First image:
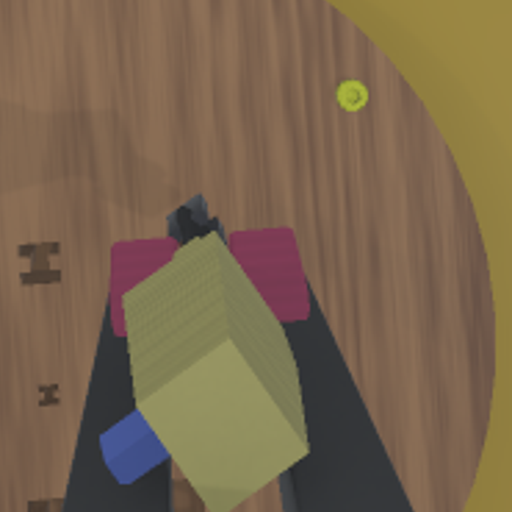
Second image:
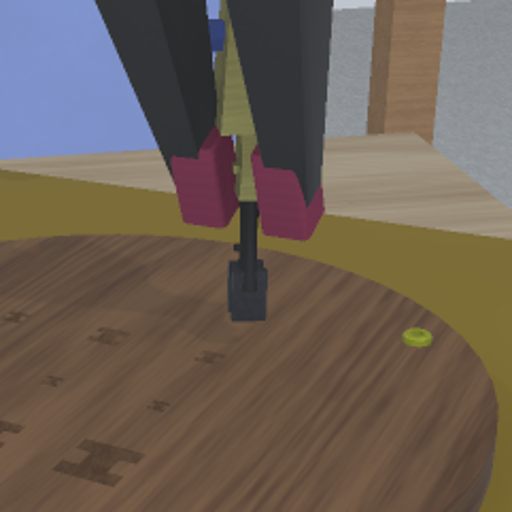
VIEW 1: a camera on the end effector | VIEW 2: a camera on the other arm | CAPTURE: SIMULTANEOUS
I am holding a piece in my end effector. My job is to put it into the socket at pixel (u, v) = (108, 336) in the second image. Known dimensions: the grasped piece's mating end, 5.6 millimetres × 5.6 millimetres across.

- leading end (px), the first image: [194, 220]
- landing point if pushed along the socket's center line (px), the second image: [245, 347]
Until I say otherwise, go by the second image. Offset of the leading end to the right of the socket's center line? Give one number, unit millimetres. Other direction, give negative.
22.9
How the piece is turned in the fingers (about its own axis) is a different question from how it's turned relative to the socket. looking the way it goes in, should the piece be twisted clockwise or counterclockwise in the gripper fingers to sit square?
clockwise
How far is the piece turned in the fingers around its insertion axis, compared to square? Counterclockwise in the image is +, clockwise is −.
31°
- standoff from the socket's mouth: 5.9 mm
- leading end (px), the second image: [246, 314]
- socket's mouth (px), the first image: [39, 263]
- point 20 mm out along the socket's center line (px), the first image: [16, 322]
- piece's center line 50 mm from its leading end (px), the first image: [220, 413]
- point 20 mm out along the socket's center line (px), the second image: [105, 226]
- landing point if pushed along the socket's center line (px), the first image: [193, 207]
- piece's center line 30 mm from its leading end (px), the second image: [251, 137]
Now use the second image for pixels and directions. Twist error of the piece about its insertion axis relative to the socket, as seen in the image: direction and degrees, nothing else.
counterclockwise 31°
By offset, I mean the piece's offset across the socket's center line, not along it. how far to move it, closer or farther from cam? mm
farther, 4.2 mm
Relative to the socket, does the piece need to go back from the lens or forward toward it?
Back from the lens, 4.2 mm.
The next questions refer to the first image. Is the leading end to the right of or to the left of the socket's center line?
right
